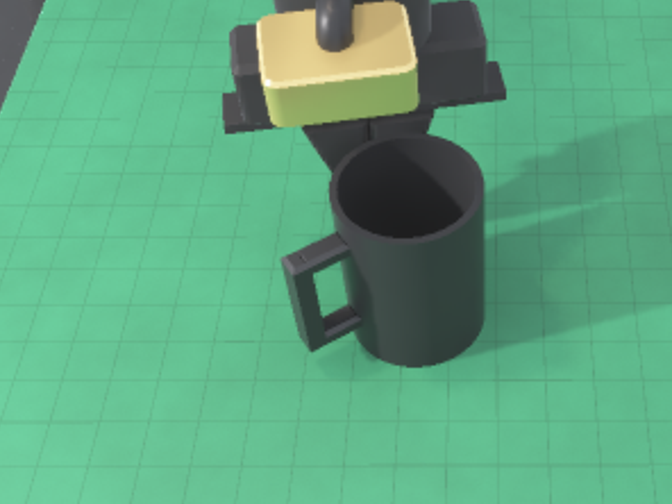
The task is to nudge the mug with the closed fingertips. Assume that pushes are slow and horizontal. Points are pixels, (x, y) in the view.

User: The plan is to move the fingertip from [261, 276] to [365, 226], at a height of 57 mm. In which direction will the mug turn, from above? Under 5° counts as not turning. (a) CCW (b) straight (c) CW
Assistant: c
